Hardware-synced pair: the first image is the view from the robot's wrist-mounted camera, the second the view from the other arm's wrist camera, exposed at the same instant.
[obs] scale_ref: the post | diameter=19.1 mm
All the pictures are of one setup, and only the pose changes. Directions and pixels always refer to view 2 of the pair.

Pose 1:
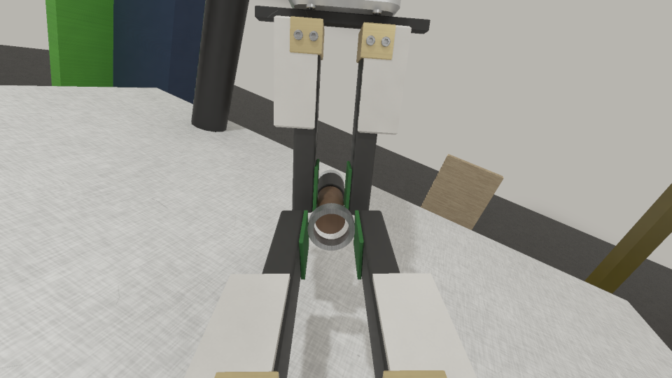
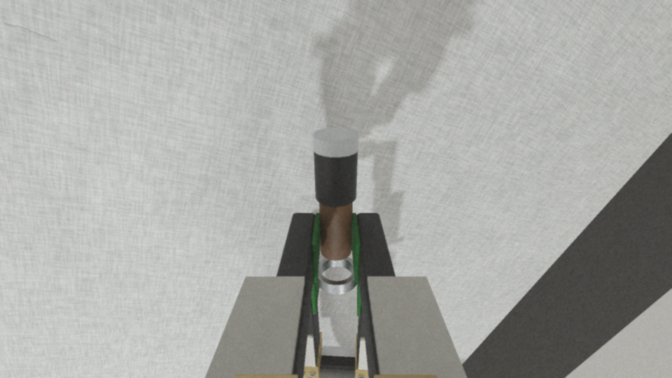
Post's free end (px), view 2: (336, 250)
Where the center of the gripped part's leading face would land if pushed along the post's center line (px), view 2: (337, 254)

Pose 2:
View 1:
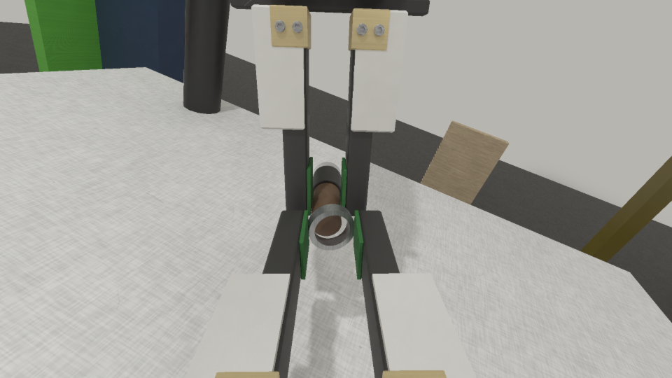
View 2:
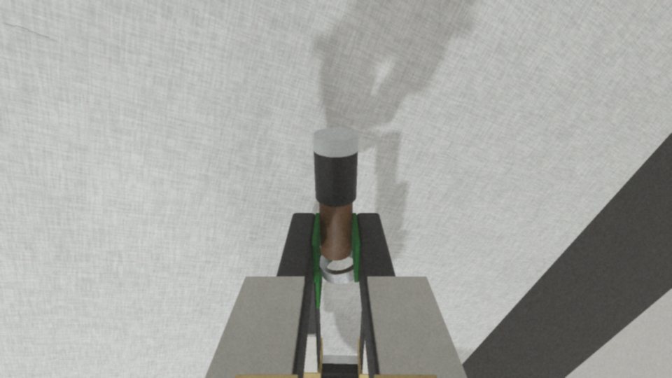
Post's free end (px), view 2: (336, 250)
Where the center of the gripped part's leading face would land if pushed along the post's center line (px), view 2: (340, 252)

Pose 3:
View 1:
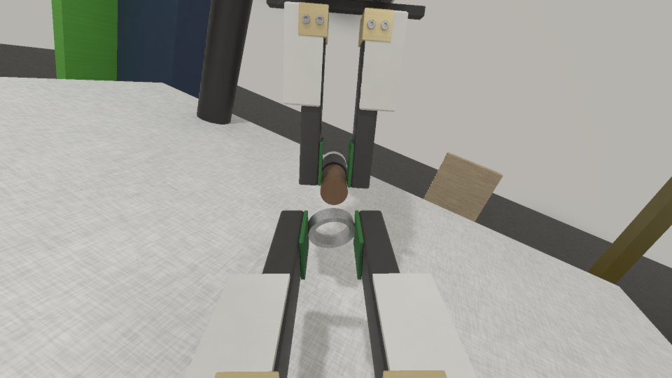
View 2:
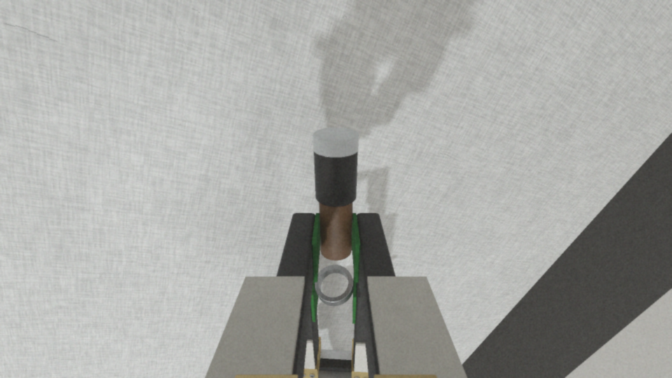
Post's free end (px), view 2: (336, 250)
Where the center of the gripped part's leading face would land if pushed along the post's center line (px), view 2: (333, 243)

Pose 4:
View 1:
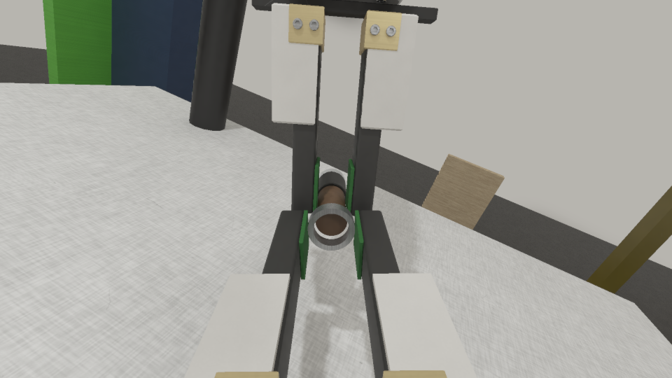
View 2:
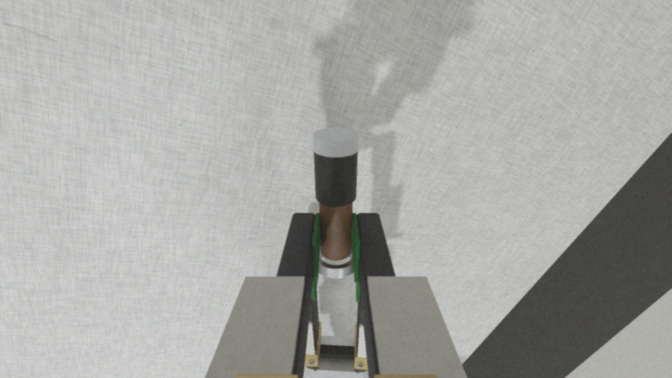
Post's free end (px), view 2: (336, 250)
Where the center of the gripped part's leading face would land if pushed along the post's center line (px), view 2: (336, 250)

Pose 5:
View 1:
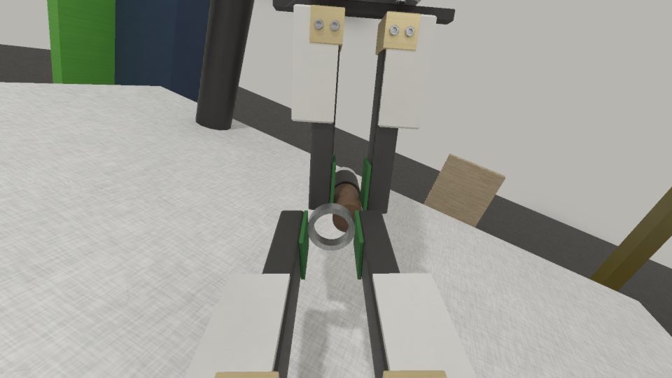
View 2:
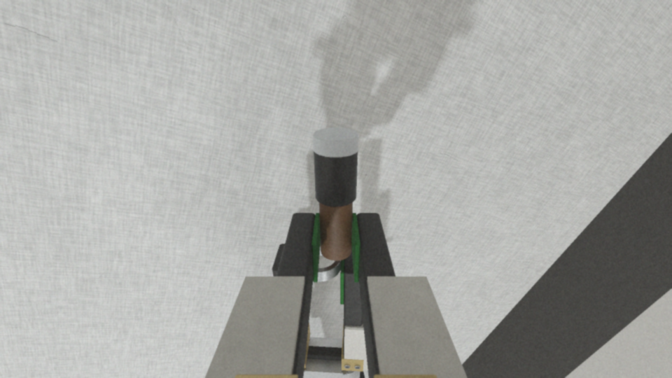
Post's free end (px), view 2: (336, 250)
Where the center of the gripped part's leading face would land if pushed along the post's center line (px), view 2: (319, 249)

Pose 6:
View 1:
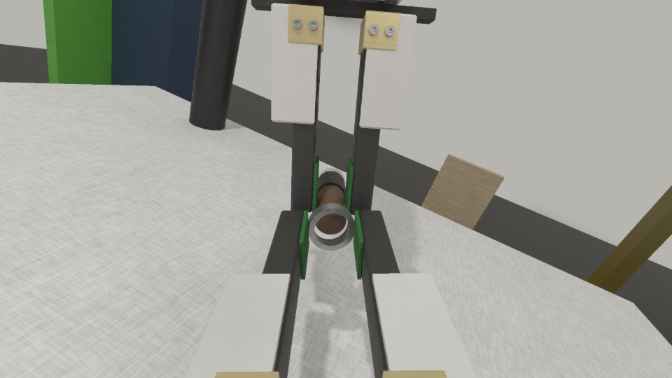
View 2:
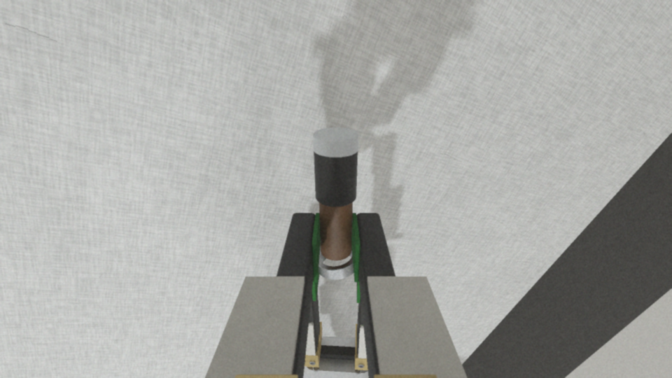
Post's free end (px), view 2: (336, 250)
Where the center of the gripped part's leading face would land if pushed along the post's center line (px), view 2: (336, 250)
